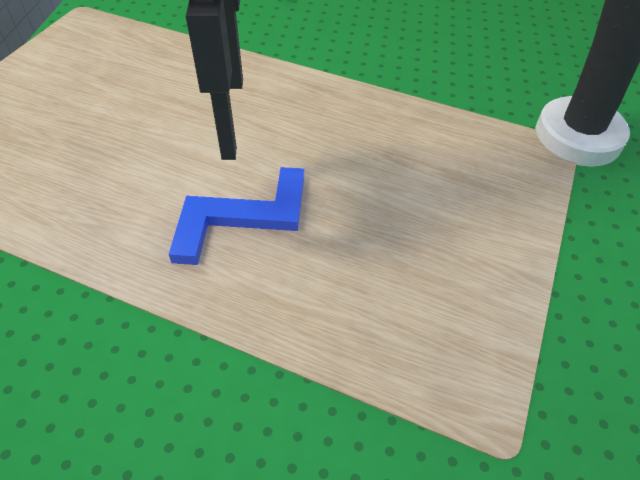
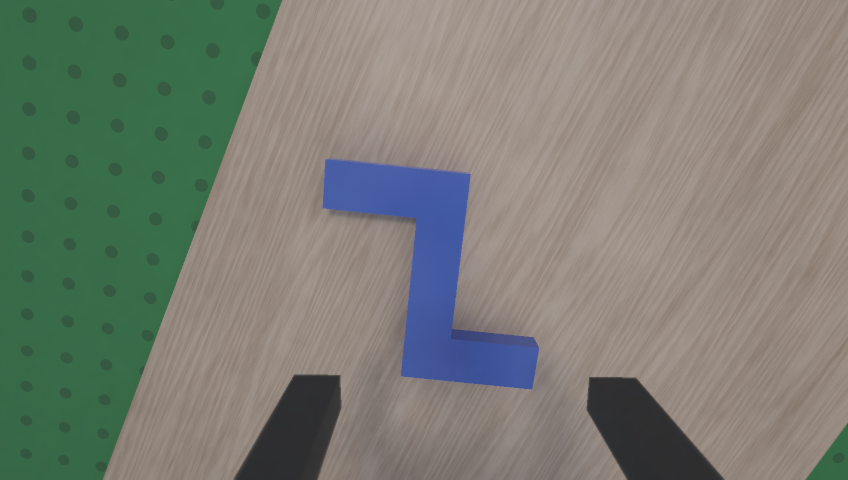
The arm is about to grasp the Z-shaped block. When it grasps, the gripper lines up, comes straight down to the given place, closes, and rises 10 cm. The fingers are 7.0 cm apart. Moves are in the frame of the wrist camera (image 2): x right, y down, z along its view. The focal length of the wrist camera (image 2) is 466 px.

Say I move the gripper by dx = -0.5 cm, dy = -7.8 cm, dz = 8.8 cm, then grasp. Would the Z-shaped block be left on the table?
Yes
